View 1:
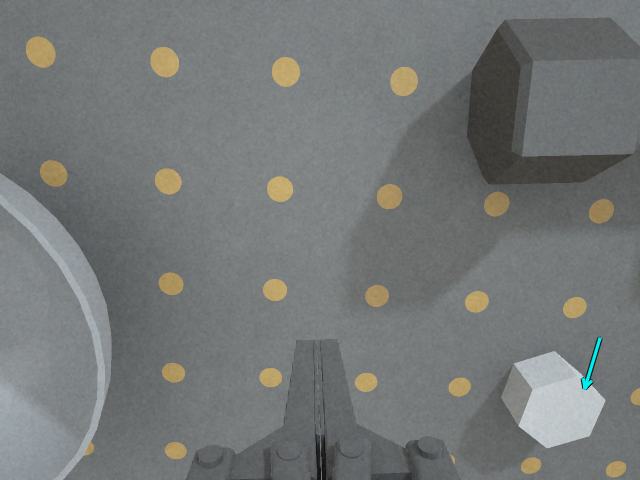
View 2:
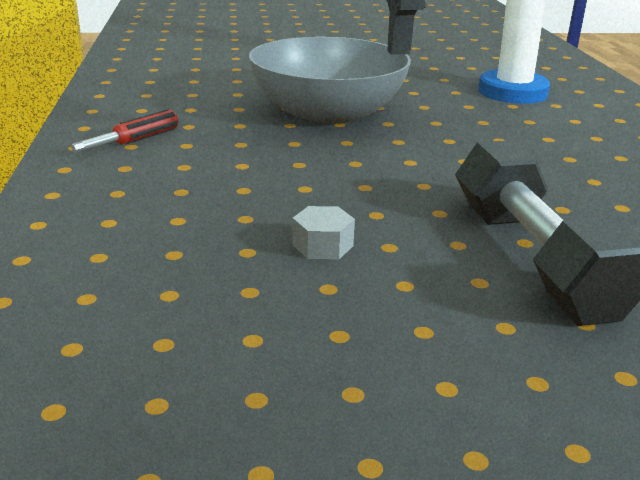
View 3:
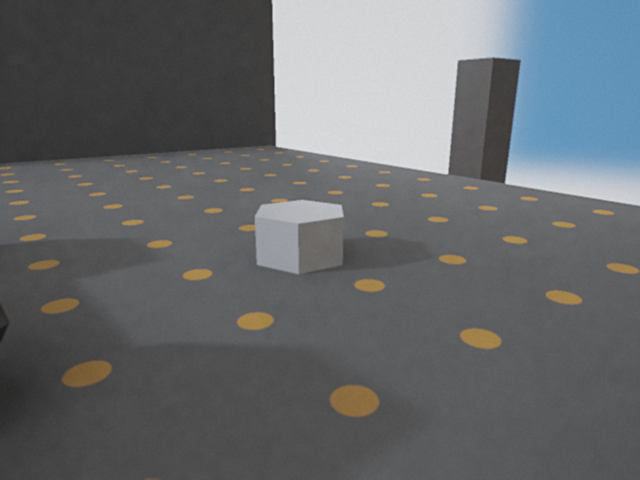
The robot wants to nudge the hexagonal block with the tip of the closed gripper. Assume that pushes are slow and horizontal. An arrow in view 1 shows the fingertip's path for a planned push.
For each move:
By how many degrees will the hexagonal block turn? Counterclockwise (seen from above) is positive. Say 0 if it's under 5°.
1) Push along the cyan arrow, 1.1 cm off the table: -29
